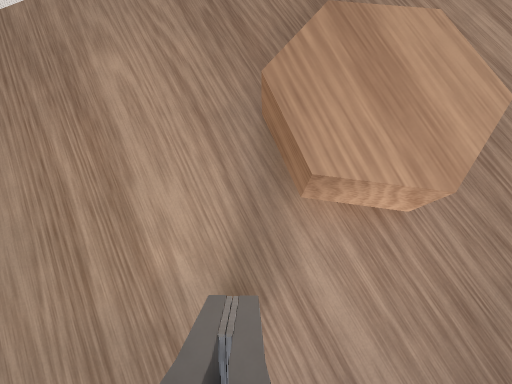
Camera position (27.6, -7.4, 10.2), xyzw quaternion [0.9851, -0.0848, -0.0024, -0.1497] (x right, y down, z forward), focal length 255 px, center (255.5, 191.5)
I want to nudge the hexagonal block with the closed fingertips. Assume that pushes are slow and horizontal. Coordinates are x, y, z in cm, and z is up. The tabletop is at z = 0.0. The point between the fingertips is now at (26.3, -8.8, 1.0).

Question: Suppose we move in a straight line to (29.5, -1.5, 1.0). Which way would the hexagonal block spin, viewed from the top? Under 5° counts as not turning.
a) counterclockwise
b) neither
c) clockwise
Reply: c
